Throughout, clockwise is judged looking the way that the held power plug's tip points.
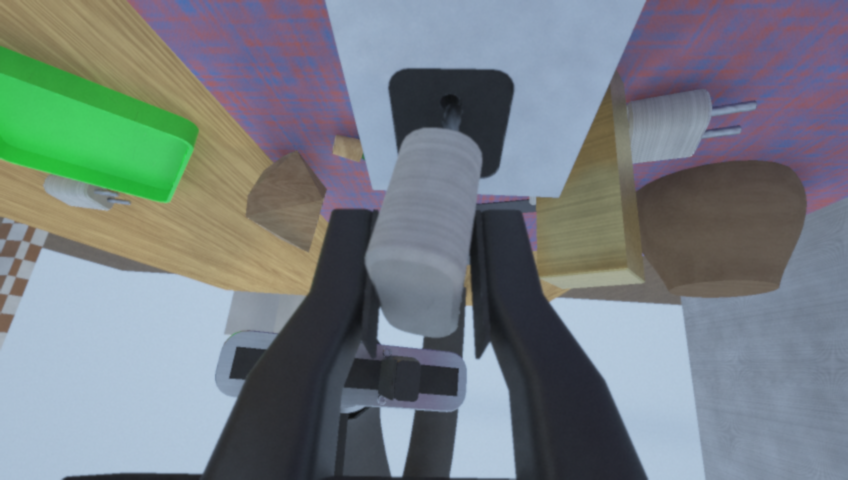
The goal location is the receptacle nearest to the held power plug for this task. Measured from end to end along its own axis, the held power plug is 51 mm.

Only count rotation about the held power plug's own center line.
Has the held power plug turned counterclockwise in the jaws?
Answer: yes

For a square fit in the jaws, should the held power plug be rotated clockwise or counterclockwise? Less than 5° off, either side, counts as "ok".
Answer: ok
